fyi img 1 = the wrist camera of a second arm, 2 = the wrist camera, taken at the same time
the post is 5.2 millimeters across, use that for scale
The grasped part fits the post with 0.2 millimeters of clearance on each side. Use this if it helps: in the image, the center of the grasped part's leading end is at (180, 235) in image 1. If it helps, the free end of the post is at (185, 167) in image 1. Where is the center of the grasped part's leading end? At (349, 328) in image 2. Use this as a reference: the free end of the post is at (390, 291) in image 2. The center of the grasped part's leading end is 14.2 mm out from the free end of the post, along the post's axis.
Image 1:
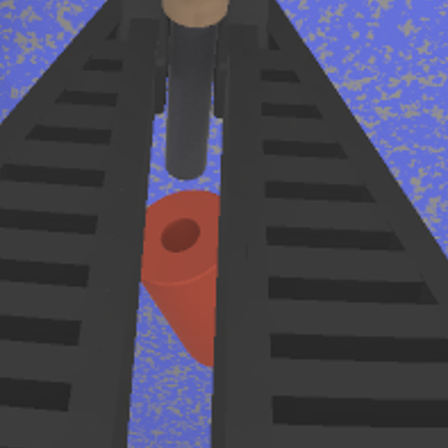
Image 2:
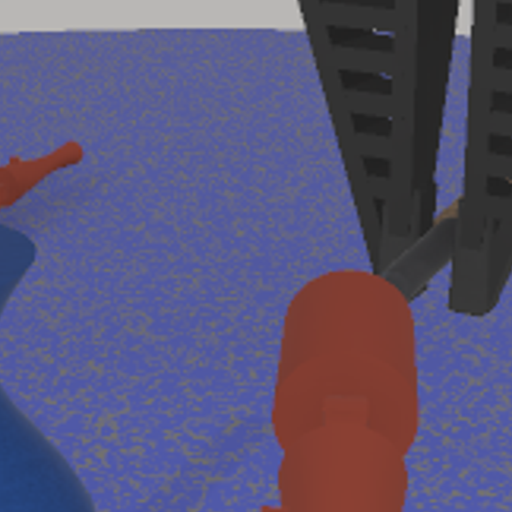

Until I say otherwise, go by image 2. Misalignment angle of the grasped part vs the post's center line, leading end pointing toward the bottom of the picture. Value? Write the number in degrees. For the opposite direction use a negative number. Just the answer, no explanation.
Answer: -2

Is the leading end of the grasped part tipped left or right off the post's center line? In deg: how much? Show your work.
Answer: Leading end at (349, 328)
30 mm back along its center line: (344, 445)
If it were straight, that would be at (243, 429)
The difference has a component of 94.1 px right
At about 8.84 px/mm, that's 94.1 / 8.84 = 10.6 mm
Its back end leans asin(10.6 / 30) = 21° that way, so its leading end points left
Answer: Left, 21 degrees
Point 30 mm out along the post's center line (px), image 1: (177, 298)
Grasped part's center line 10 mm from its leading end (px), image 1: (203, 274)
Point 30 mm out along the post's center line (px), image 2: (298, 378)
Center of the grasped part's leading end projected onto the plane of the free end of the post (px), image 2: (389, 290)
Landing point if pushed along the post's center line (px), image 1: (184, 167)
